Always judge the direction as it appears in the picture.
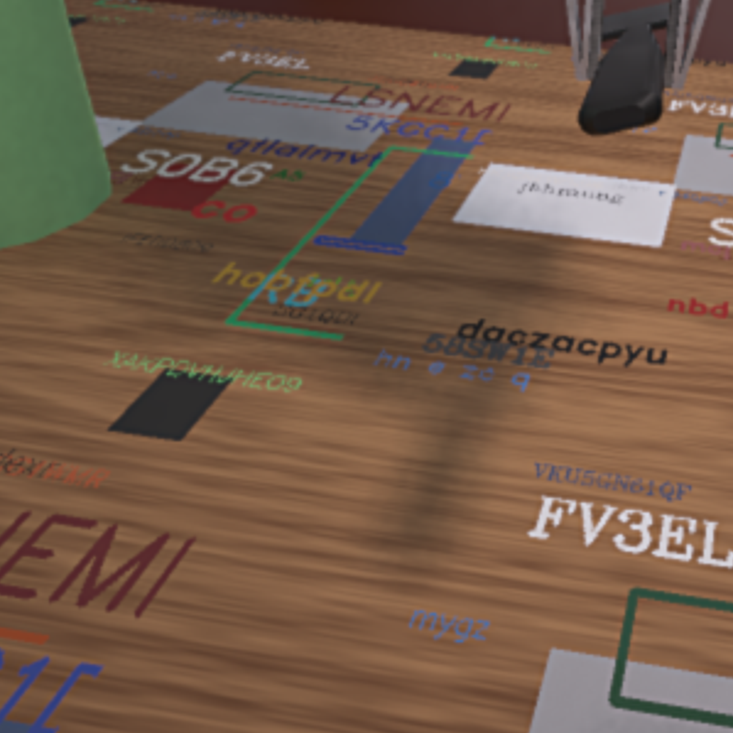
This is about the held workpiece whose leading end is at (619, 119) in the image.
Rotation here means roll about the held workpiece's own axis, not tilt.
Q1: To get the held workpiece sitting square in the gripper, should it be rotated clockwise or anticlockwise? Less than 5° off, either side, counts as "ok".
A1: Clockwise
